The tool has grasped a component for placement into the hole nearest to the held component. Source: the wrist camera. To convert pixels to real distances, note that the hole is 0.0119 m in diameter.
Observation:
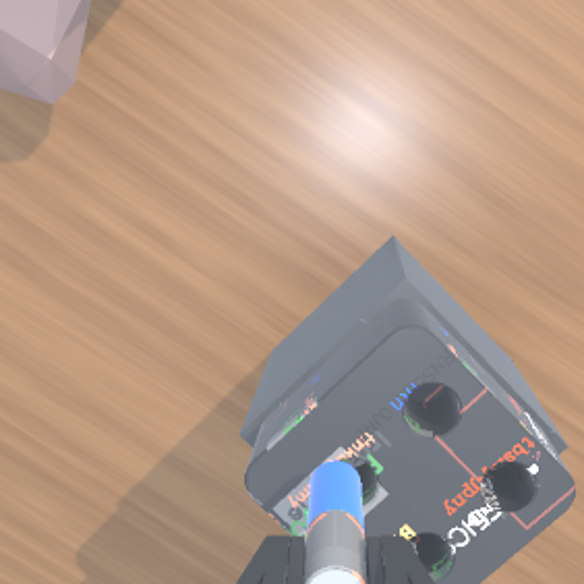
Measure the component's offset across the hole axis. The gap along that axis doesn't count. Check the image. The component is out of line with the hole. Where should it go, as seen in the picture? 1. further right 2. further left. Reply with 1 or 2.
1
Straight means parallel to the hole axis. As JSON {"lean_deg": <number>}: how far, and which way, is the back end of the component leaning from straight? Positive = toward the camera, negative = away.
{"lean_deg": -1.6}
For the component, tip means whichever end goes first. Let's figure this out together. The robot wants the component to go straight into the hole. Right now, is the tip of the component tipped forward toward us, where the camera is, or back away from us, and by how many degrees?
Forward toward us, 1.6 degrees.
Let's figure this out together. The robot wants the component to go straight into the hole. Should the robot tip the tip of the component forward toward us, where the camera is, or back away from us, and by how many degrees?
Back away from us, 1.6 degrees.
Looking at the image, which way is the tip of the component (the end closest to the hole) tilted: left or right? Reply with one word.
left
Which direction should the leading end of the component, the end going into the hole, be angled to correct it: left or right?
right
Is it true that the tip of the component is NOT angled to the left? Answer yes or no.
no
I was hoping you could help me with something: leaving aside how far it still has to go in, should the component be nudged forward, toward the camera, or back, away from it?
back
